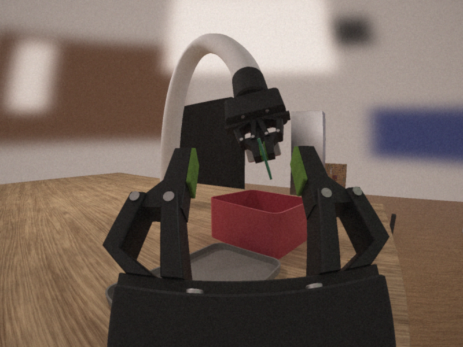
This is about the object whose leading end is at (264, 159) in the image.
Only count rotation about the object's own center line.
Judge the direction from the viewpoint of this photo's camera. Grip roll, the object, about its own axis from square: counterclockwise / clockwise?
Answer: Counterclockwise
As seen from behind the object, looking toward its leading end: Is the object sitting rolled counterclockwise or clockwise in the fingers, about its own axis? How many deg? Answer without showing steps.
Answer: Clockwise, 5°
